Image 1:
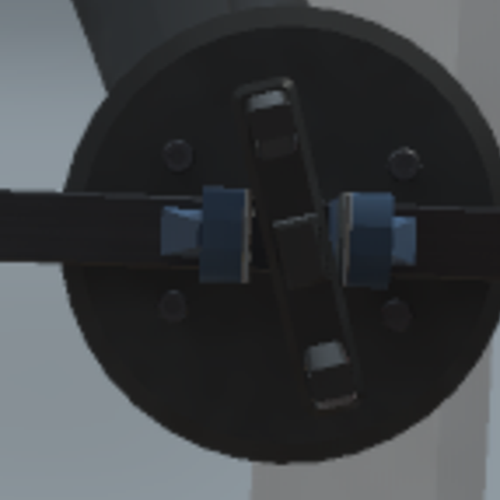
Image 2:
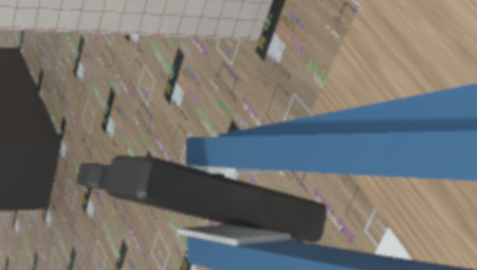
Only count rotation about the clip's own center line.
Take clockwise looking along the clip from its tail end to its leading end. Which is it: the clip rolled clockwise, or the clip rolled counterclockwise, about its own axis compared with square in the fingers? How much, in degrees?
clockwise, 15 deg
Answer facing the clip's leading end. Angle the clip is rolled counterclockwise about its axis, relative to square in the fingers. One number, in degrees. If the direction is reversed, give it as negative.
15
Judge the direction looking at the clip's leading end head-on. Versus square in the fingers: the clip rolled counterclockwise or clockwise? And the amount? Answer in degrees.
counterclockwise, 15 deg
